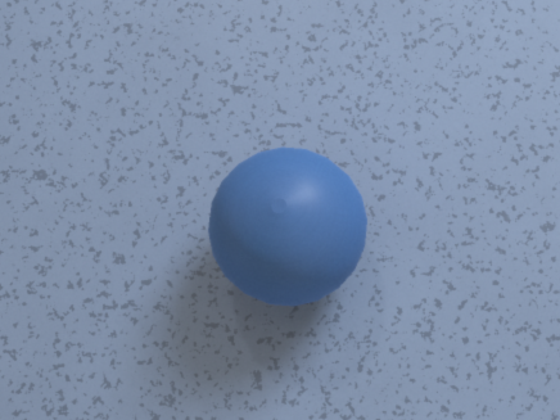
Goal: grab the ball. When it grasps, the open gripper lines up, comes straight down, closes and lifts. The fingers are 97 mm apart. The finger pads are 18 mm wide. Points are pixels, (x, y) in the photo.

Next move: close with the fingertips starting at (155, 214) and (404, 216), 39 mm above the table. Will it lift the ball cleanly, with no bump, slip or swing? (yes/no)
yes
